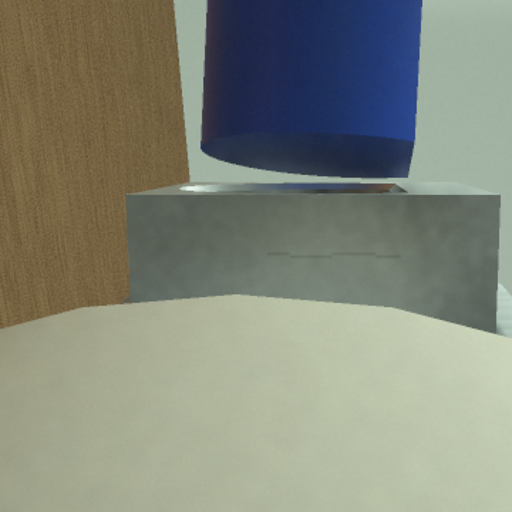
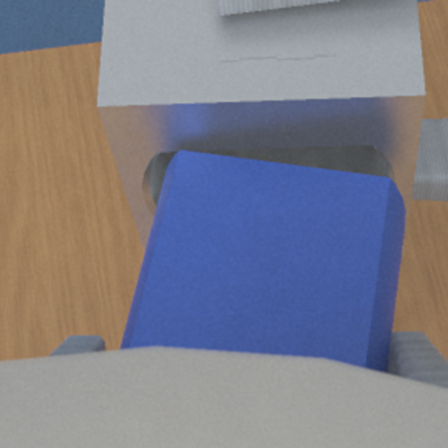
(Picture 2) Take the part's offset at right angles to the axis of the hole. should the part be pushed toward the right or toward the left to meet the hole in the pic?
toward the left
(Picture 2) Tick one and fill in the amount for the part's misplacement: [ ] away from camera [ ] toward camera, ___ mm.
Toward camera, 2.5 mm
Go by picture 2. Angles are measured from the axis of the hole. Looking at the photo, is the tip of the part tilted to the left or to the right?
To the right.
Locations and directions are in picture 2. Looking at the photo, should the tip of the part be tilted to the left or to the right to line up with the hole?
To the left.
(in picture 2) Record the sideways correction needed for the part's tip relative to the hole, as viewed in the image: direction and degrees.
Left, 10°
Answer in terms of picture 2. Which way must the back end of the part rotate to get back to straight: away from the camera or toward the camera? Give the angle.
Away from the camera, 3°
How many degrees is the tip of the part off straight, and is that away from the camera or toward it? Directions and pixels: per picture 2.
3°, away from the camera
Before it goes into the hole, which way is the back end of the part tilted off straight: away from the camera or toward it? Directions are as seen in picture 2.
The back end is tilted 3° toward the camera.
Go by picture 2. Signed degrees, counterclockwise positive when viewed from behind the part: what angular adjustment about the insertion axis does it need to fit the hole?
+3
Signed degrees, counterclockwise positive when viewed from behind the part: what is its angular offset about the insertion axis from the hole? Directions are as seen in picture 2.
-3
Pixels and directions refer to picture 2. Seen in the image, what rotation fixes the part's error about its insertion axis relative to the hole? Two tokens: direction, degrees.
anticlockwise 3
